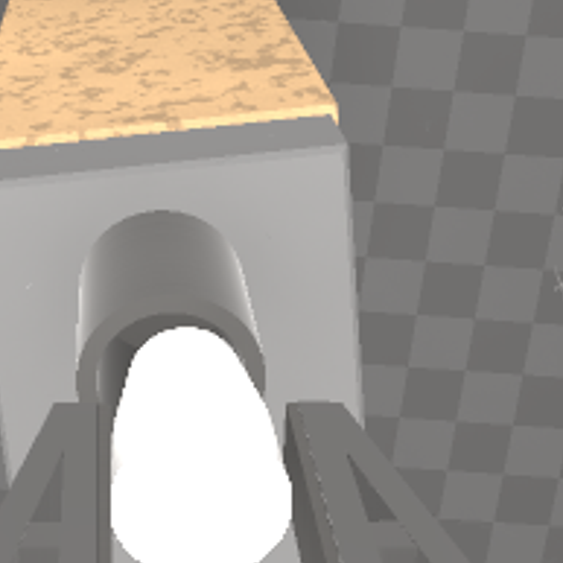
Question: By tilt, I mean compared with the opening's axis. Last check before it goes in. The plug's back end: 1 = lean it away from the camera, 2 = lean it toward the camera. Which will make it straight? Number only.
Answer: 2

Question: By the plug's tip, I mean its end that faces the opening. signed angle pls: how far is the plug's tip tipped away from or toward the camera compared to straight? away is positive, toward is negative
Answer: -3°

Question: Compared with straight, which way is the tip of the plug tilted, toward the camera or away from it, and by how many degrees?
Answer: Toward the camera, 3°

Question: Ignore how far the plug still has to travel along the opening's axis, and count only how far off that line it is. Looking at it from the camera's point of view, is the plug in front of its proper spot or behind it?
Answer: front

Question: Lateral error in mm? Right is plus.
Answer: 2 mm
